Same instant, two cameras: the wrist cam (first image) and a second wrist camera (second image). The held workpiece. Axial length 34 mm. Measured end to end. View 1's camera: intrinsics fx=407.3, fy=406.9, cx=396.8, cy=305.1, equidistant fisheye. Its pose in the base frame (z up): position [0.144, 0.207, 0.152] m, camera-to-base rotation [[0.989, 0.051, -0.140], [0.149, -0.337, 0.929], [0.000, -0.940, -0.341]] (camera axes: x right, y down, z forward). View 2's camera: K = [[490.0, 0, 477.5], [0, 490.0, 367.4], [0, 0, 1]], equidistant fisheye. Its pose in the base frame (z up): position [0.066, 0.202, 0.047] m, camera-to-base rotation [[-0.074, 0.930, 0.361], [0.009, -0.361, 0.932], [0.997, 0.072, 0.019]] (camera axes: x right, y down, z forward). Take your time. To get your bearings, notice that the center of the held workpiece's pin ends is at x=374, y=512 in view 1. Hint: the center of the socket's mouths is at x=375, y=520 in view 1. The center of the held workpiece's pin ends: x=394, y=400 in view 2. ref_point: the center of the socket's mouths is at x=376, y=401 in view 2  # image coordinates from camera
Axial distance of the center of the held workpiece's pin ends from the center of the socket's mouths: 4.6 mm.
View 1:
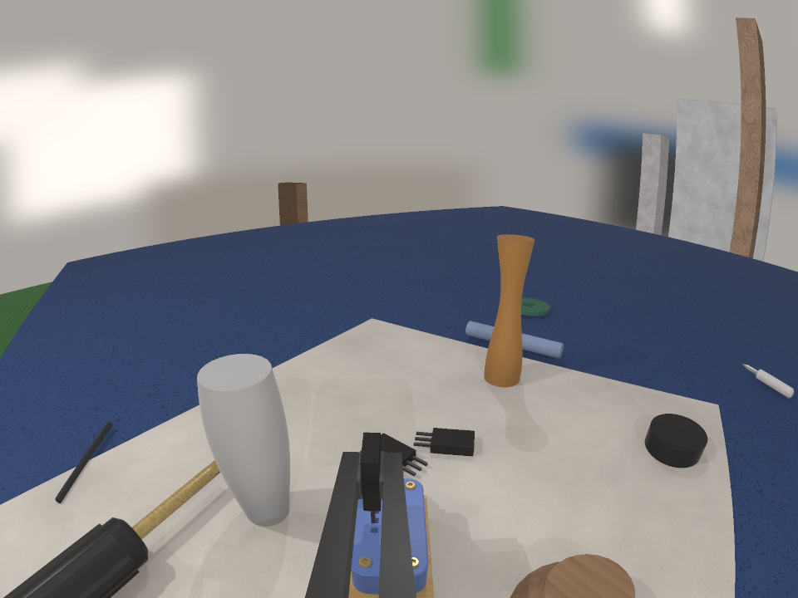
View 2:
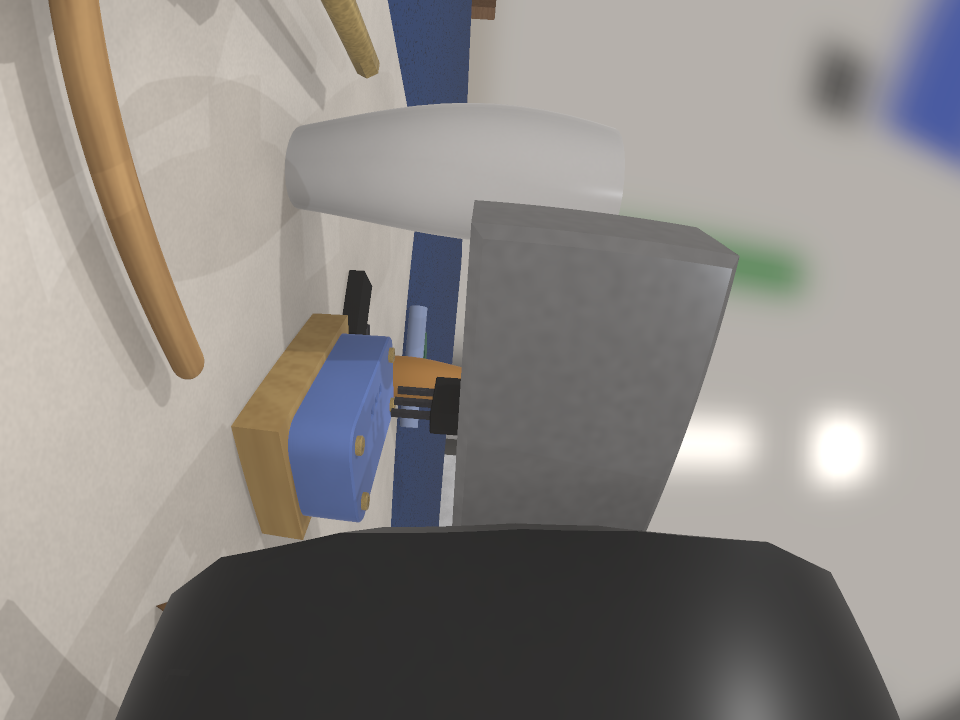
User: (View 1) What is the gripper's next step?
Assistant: It's lined up and straight, so guide it straight in.
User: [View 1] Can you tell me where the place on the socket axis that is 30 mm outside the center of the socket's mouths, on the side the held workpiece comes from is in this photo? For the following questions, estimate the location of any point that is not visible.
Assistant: x=372, y=465
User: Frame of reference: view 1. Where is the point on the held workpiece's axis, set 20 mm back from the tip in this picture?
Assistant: x=372, y=476
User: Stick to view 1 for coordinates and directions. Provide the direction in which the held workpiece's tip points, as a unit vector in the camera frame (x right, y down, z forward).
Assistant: [0.00, 0.94, 0.34]
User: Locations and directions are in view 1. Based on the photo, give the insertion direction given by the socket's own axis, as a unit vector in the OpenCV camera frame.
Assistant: [0.00, 0.94, 0.34]
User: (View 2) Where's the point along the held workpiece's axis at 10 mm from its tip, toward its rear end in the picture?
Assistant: x=434, y=403
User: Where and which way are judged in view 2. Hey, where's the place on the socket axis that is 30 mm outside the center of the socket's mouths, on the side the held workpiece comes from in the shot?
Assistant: x=496, y=410
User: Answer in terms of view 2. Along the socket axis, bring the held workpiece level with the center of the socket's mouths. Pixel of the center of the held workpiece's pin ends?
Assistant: x=376, y=399
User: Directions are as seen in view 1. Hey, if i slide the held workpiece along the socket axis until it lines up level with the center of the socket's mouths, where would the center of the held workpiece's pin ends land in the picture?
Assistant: x=374, y=519
